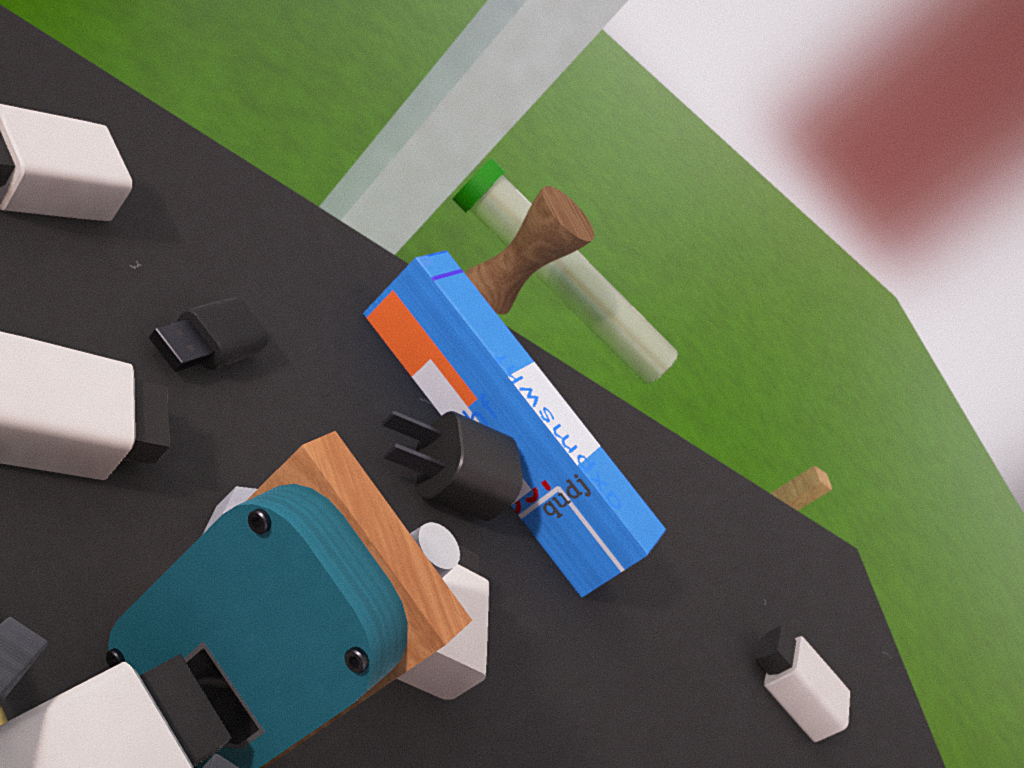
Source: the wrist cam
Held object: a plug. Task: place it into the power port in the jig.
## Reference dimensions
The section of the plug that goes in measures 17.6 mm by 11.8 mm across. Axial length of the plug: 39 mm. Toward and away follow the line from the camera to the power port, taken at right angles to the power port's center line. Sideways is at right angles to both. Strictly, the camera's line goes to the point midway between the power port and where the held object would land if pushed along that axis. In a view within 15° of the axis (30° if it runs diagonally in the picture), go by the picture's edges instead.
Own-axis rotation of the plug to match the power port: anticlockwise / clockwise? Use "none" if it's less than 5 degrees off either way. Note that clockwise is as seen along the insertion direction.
none
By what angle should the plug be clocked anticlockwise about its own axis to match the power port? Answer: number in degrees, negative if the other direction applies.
-4
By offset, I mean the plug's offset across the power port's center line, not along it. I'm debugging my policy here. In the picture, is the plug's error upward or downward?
Upward
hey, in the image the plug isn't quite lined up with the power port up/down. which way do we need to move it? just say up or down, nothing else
down
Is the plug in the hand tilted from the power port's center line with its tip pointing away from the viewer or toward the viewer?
toward
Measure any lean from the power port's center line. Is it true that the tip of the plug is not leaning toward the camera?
No
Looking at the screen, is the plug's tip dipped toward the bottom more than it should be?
Yes
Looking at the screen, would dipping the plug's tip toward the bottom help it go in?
No
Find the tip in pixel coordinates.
(195, 707)
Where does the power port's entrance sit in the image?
(215, 701)
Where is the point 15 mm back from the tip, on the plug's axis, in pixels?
(118, 753)
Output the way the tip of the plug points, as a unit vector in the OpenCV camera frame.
[0.58, -0.23, 0.78]
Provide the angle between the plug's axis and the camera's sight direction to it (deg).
64 degrees
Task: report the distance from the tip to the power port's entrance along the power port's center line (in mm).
4 mm
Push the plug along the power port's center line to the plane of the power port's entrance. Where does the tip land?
(211, 695)
